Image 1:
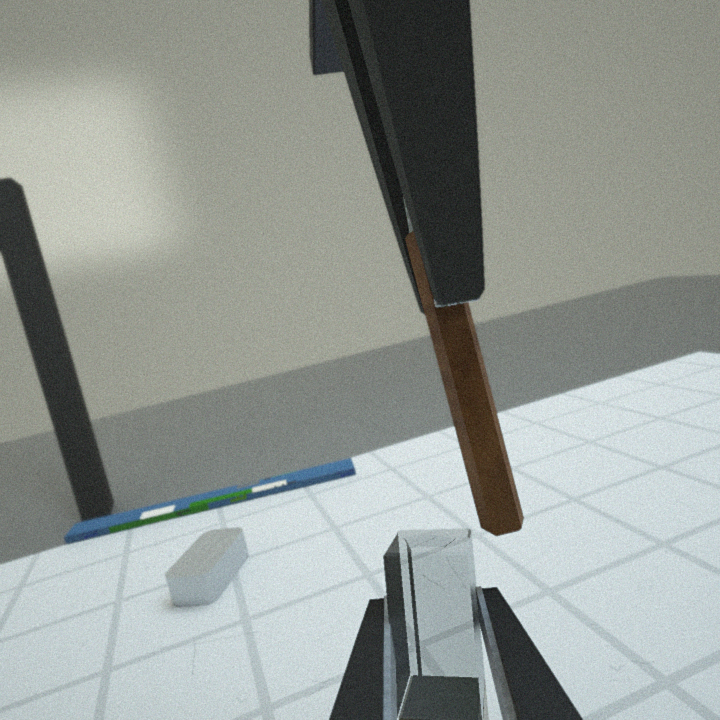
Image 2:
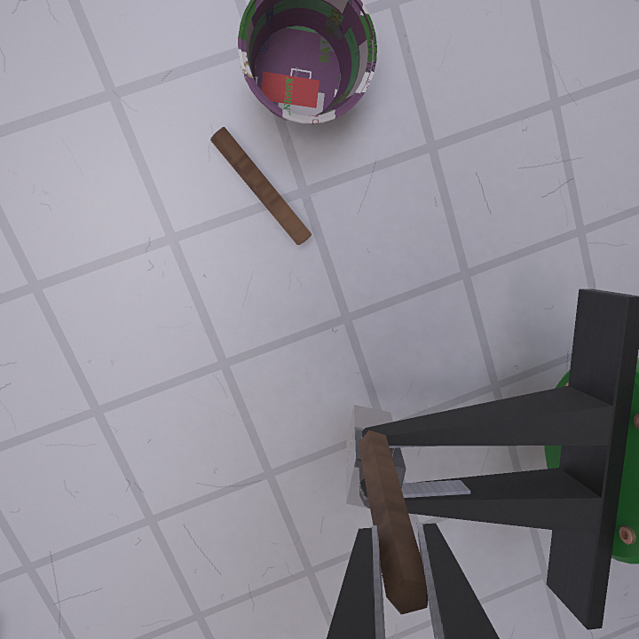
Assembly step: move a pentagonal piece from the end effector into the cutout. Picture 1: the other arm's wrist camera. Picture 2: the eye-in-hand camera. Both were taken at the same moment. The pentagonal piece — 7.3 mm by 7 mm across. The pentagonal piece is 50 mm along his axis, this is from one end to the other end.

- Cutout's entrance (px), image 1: (429, 539)
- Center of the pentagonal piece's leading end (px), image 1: (504, 528)
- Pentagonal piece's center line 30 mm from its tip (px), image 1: (458, 351)
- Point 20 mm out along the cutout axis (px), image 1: (418, 417)
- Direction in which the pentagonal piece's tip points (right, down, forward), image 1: [0.26, 0.97, 0.04]
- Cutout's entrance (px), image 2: (375, 487)
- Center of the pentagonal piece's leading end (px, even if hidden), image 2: (372, 441)
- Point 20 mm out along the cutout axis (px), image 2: (380, 526)
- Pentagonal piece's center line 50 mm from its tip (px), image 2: (409, 597)
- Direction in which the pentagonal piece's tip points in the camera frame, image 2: [-0.02, -0.29, 0.96]
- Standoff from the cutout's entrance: 0.1 cm
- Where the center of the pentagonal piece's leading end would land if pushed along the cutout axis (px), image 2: (372, 440)
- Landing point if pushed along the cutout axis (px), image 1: (504, 532)

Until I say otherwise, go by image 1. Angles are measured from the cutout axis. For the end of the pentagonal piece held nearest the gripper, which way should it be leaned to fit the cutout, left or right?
right

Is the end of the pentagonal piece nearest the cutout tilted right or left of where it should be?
right

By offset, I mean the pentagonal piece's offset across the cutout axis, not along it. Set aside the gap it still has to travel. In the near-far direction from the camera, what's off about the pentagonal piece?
It's too far from the camera.

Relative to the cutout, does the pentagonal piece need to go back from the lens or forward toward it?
Forward toward the lens, 2 mm.

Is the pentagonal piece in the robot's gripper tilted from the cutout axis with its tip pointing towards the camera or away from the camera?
Away

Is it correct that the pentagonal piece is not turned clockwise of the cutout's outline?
Yes

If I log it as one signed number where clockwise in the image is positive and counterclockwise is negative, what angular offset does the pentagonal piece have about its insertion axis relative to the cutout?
-10.4°

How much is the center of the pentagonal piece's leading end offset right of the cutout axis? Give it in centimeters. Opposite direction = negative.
1.2

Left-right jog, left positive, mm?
12 mm

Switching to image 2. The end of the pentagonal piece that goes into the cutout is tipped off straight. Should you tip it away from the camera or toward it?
away

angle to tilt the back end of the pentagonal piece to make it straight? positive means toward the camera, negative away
+10.3°
